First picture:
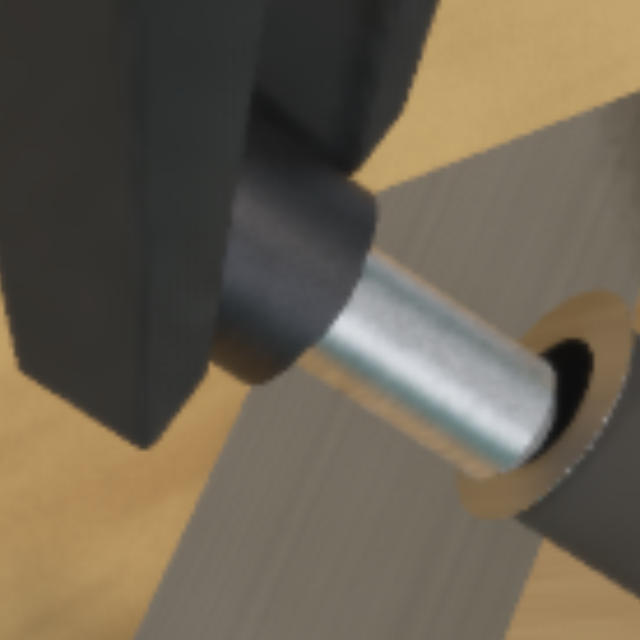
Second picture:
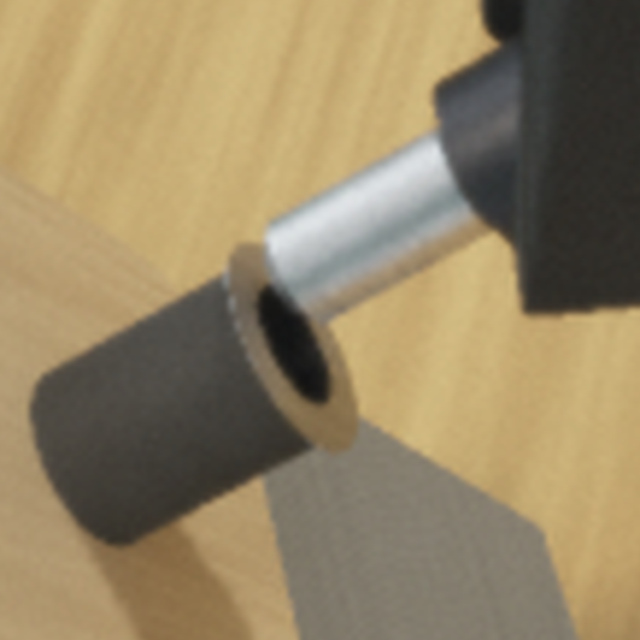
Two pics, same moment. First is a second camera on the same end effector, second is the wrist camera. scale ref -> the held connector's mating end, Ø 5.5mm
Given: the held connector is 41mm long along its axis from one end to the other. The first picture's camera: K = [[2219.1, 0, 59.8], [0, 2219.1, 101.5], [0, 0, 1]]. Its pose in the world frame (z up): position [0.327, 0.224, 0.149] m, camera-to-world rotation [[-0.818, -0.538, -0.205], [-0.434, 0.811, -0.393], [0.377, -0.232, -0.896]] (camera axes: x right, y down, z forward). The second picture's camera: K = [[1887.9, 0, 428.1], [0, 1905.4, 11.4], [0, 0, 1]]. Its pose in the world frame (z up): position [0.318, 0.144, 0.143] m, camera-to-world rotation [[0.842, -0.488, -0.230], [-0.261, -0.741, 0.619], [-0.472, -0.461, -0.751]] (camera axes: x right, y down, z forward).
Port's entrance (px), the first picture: (542, 403)
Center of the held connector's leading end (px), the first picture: (523, 429)
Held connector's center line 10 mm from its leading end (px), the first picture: (325, 299)
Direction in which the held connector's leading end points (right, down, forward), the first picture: [0.82, 0.54, 0.20]
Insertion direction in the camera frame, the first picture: [0.82, 0.54, 0.20]
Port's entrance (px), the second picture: (293, 345)
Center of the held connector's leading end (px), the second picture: (286, 278)
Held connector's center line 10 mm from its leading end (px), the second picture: (465, 178)
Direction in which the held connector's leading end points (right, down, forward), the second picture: [-0.84, 0.49, 0.23]
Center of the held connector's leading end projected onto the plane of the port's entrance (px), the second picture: (262, 291)
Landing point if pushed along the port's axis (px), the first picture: (550, 446)
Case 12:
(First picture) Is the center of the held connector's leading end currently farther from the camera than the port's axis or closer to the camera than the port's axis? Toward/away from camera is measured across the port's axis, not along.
Closer
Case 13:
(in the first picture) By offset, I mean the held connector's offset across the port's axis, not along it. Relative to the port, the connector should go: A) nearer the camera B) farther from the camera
B
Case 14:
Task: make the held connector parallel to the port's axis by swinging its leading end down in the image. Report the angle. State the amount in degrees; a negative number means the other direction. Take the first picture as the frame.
0
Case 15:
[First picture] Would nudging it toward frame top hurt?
No
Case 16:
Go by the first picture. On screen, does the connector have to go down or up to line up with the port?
Up
